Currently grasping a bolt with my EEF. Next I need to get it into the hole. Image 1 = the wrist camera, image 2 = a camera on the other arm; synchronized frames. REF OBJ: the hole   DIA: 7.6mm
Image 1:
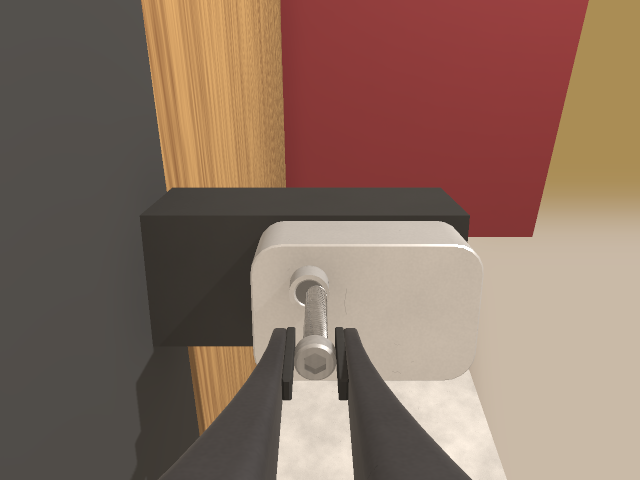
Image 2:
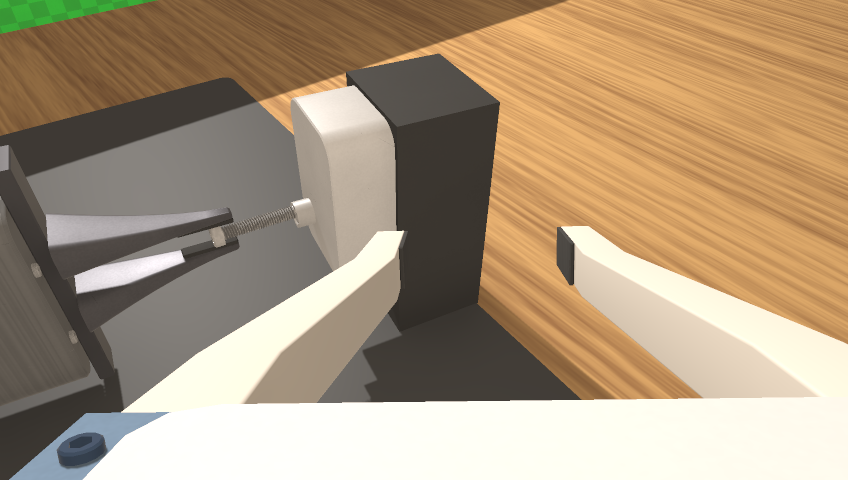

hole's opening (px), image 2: [294, 215]
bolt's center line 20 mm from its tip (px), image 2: [247, 226]
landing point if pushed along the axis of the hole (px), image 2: [294, 211]
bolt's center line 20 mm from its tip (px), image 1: [315, 330]
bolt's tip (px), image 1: [316, 294]
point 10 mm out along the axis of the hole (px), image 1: [308, 309]
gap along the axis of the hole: 0.2 mm
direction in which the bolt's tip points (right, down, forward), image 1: [0.01, -0.33, 0.94]
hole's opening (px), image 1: [309, 293]
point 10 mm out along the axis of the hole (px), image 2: [271, 221]
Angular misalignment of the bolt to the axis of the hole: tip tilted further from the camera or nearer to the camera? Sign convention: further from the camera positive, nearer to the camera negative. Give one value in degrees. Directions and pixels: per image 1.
-2
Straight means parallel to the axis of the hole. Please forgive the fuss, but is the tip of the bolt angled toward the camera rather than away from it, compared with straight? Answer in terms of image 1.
Yes
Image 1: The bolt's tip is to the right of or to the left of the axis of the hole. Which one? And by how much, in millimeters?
right, 2.0 mm
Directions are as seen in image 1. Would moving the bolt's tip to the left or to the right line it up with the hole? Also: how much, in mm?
left, 2.0 mm
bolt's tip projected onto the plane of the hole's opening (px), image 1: [316, 294]
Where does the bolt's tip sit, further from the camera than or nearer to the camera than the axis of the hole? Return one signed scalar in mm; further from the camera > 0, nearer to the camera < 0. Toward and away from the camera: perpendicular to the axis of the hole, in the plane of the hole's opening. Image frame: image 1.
0.2
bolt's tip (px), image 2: [293, 211]
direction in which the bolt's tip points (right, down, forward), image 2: [0.88, -0.31, 0.37]
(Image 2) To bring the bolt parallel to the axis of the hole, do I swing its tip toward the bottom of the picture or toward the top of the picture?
down
